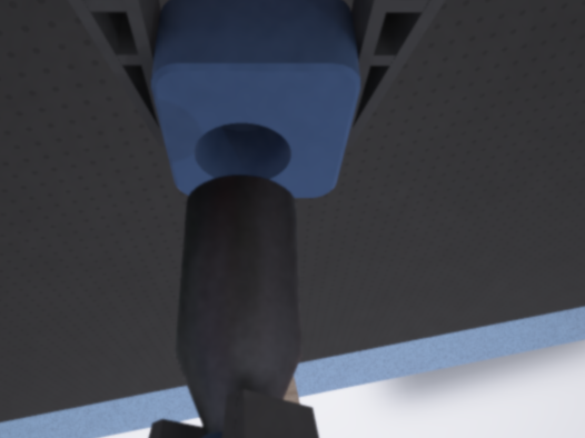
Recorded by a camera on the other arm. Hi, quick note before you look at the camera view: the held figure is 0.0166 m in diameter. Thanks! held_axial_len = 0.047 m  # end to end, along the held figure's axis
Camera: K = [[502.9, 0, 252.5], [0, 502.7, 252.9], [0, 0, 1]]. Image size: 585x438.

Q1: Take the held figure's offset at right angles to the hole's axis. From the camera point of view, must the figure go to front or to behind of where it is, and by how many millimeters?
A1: To behind, 8.9 mm
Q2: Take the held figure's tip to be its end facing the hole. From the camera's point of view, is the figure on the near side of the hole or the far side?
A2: The near side.
